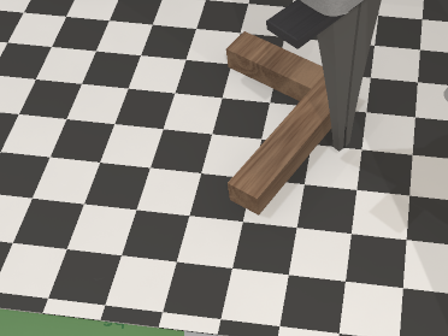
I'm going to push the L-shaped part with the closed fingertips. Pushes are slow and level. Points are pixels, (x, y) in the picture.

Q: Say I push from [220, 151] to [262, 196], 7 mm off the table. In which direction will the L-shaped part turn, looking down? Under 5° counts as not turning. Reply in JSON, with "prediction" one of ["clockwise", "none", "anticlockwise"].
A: {"prediction": "anticlockwise"}
